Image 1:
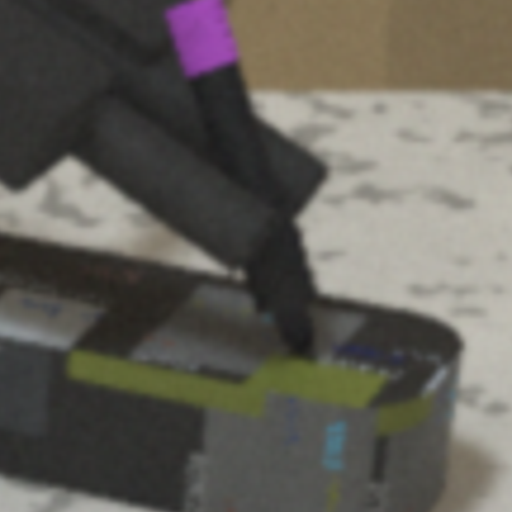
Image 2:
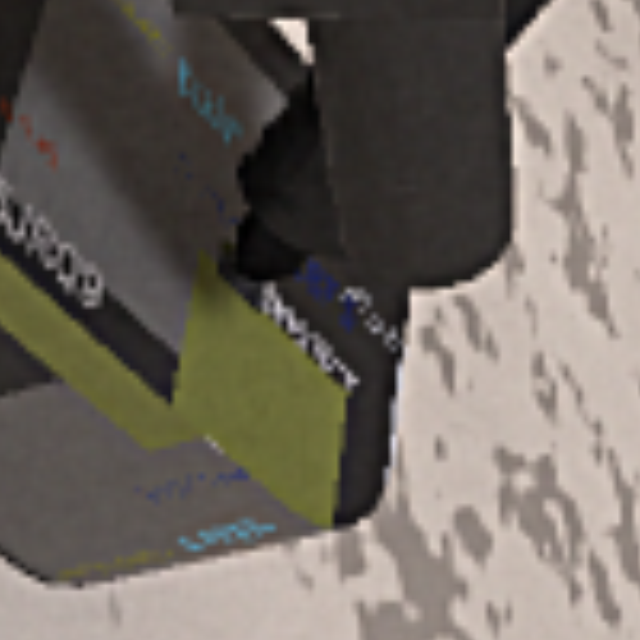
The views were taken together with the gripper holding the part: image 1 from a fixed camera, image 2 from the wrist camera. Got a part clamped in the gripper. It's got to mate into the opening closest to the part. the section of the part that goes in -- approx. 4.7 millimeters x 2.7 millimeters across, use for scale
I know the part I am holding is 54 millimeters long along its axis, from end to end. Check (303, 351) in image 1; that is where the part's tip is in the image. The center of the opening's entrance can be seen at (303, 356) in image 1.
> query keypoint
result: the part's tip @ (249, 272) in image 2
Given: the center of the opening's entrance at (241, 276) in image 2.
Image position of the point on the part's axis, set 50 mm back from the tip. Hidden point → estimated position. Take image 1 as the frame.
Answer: (201, 30)

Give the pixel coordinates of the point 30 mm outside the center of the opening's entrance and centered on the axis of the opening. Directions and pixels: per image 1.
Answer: (323, 167)

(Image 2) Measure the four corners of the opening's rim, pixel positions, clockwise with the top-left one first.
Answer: (223, 235), (266, 278), (260, 316), (216, 273)

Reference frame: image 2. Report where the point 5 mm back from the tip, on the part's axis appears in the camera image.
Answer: (285, 227)

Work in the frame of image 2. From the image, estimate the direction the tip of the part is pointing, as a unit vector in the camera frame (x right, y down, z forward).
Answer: [-0.57, 0.66, 0.48]

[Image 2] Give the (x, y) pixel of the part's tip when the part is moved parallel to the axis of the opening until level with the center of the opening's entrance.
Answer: (240, 275)

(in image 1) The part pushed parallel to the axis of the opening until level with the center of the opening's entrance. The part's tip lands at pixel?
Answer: (303, 356)

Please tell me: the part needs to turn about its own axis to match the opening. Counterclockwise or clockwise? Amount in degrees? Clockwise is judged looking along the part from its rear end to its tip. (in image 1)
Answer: Can't tell exactly from this view: probably between 17° clockwise and 16° counterclockwise. A closer look or another angle would help.

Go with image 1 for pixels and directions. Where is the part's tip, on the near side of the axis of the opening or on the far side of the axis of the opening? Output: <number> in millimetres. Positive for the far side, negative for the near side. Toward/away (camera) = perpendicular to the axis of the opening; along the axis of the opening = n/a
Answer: 0.0

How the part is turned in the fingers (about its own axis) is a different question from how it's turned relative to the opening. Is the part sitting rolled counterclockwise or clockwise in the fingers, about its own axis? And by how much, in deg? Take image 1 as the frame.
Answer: Can't tell exactly from this view: probably between 14° clockwise and 19° counterclockwise. I'd look again from closer, or from another side.

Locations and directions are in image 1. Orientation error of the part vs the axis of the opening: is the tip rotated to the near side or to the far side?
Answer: near side

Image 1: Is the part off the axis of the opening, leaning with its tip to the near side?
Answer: yes

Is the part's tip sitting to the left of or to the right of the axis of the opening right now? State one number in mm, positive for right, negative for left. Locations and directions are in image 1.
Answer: -0.1

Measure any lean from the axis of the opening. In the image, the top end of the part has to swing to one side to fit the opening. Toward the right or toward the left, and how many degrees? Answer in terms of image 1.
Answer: Toward the right, 23°

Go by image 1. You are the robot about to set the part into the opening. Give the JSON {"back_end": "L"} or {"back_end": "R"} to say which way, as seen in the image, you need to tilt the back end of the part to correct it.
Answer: {"back_end": "R"}
